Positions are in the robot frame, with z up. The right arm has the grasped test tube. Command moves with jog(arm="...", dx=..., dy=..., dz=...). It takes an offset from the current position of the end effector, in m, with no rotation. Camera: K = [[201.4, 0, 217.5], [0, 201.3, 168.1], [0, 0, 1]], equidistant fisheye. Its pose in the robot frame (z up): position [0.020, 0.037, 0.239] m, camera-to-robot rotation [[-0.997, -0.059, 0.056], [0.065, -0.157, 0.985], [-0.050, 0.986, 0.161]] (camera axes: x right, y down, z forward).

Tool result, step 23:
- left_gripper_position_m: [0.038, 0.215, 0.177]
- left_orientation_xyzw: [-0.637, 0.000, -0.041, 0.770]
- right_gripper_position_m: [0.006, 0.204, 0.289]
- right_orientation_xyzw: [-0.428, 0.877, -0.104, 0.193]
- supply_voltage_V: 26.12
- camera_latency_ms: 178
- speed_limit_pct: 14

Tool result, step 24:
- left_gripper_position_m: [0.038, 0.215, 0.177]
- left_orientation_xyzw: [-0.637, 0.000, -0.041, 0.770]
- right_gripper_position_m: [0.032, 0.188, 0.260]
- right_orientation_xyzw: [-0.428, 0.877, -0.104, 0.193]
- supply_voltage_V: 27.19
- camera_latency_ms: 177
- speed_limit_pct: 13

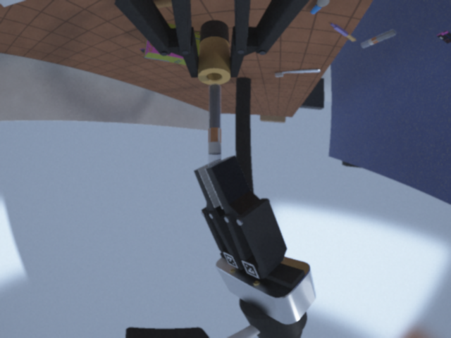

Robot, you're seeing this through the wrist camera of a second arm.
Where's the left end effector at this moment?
[0.038, 0.215, 0.177]
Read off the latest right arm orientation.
[-0.428, 0.877, -0.104, 0.193]
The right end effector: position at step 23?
[0.006, 0.204, 0.289]
